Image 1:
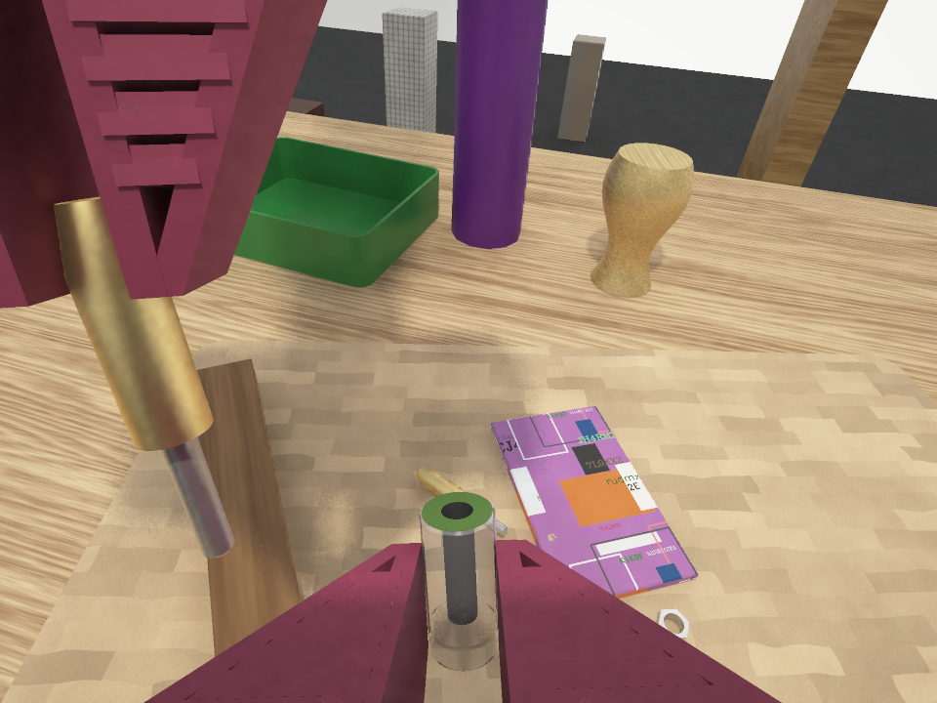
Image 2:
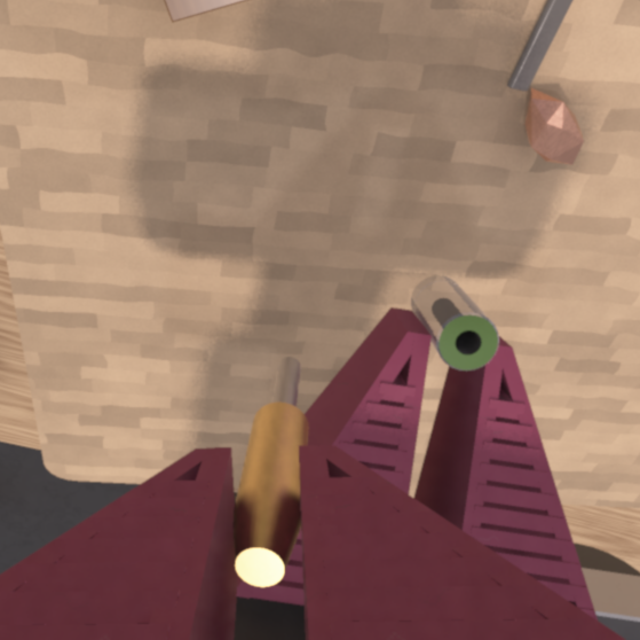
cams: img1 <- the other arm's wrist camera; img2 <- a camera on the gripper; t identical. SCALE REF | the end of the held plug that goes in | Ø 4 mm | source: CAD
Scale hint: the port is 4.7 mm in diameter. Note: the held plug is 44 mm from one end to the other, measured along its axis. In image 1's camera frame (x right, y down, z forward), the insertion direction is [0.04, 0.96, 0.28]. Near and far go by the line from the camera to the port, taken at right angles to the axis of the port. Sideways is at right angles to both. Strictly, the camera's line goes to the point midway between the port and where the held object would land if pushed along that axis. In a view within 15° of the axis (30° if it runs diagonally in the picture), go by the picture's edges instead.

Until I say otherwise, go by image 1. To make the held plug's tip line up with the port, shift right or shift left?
Right
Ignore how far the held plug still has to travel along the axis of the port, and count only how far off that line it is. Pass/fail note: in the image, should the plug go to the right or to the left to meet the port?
To the right
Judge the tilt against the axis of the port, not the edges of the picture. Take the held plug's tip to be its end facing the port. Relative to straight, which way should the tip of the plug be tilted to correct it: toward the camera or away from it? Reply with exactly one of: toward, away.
toward
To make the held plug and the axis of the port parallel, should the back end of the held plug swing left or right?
Right
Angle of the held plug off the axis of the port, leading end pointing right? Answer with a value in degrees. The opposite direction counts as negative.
6
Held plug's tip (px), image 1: (219, 549)
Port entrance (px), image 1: (457, 510)
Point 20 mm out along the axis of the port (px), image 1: (450, 379)
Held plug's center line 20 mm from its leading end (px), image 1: (168, 415)
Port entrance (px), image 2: (468, 342)
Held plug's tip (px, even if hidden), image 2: (289, 364)
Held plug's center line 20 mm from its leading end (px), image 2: (279, 434)
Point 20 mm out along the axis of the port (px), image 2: (507, 395)
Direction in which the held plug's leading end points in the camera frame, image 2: [0.12, -0.32, 0.94]
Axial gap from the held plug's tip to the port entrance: 0.9 mm
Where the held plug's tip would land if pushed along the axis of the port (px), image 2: (289, 362)
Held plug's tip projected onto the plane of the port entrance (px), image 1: (220, 555)
